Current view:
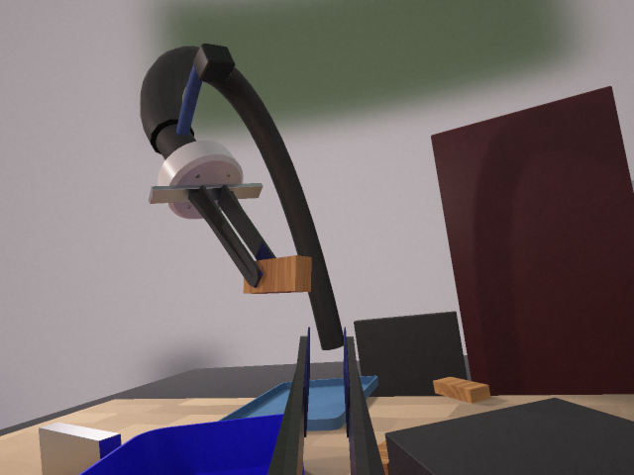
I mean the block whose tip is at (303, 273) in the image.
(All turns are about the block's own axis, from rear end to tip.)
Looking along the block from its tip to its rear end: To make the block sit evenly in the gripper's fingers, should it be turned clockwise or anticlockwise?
anticlockwise
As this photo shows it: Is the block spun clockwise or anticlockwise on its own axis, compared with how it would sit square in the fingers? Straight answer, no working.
clockwise
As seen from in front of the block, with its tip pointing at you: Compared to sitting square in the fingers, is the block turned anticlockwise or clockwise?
clockwise
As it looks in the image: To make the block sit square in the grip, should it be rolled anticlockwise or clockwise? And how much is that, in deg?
13 degrees anticlockwise
